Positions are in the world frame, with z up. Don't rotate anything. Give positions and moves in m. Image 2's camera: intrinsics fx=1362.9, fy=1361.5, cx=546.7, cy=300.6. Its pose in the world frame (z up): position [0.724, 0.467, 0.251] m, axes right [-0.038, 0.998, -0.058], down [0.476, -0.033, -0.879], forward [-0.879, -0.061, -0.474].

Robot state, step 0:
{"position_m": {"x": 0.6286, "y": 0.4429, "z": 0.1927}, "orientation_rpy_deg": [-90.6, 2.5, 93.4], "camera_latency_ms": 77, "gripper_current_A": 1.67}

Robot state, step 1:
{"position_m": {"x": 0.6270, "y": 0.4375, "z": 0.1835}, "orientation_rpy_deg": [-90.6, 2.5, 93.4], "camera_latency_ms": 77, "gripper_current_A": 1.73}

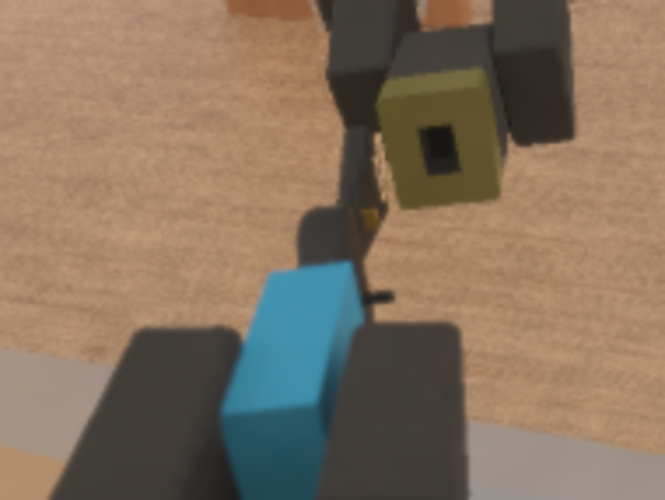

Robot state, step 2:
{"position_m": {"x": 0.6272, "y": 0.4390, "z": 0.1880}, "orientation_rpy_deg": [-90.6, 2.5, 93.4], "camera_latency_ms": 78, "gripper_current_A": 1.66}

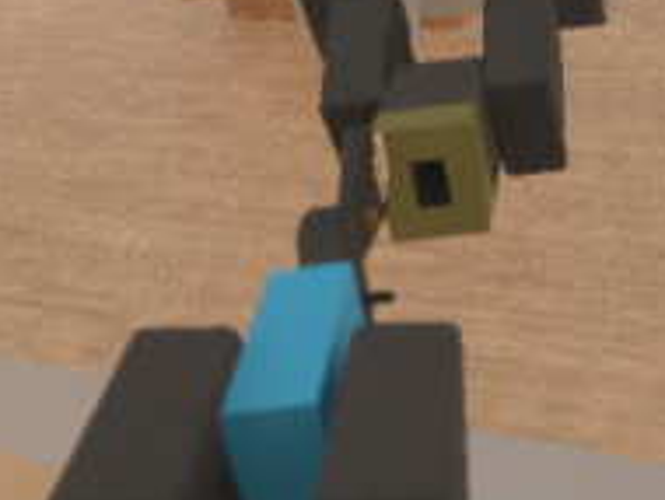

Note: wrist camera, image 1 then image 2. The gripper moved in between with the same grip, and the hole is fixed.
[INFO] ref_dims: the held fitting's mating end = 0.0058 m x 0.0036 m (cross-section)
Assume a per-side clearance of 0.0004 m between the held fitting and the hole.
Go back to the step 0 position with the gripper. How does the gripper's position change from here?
{"x": 0.0014, "y": 0.0039, "z": 0.0047}

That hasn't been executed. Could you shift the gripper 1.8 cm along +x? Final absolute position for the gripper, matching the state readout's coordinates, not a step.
{"x": 0.6452, "y": 0.4390, "z": 0.1880}
